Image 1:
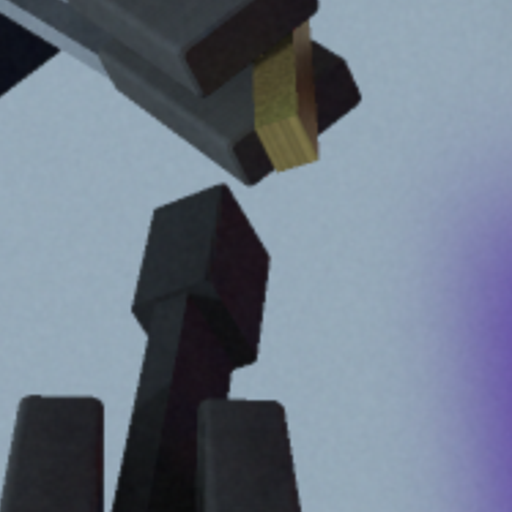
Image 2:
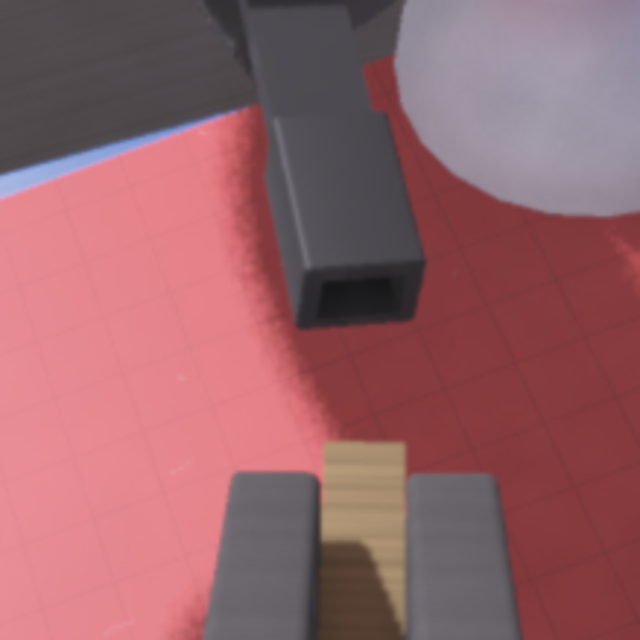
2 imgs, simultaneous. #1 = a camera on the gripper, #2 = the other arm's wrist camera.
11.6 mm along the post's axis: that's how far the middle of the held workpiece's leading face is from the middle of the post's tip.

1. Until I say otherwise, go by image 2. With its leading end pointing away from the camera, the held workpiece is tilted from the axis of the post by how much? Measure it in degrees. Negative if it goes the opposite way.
2

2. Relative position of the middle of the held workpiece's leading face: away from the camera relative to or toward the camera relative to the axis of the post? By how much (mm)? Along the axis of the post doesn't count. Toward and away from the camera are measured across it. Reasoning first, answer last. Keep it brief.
Image 2: leading end at (361, 297), post at (363, 458)
Image 1: leading end at (212, 233), post at (287, 144)
Let g be the gap along the axis, d the offset away from image 2's camera, and s the offset to the right in image 2
s ≈ -0.4 mm
In image 2 it looks 14.7 mm out along the axis: 0.82 g - 0.57 d = 14.7
In image 1 it looks -8.7 mm across the axis (right is positive): 0.95 d + 0.31 s = -8.7
Solving: g = 11.7 mm, d = -9.0 mm
So: Toward, 9.0 mm

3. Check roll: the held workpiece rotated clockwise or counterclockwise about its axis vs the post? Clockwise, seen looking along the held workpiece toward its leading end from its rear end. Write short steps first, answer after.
Across its leading end, its midline runs from (299, 302) to (421, 292)
Matched to the post, that would run from (299, 306) to (422, 288)
So it's rolled about 6° counterclockwise
So: Counterclockwise

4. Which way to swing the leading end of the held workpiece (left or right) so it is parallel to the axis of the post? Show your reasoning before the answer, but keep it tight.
Leading end at (361, 297)
30 mm back along its center line: (305, 63)
If it were straight, that would be at (363, 67)
The difference has a component of 57.4 px left
At about 9.96 px/mm, that's 57.4 / 9.96 = 5.8 mm
Its rear end leans asin(5.8 / 30) = 11° that way, so its leading end points right
So: Left
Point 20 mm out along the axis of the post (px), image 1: (294, 267)
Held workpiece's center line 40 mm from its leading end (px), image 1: (170, 469)
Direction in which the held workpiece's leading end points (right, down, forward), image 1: [0.19, -0.56, 0.81]
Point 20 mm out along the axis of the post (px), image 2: (365, 289)
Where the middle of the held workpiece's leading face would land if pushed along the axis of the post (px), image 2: (359, 399)
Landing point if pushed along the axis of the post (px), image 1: (211, 164)

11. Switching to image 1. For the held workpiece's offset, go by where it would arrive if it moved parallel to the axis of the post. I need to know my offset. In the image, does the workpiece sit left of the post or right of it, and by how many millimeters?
Left of it, 8.6 mm

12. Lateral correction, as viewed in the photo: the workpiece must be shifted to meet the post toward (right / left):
Right
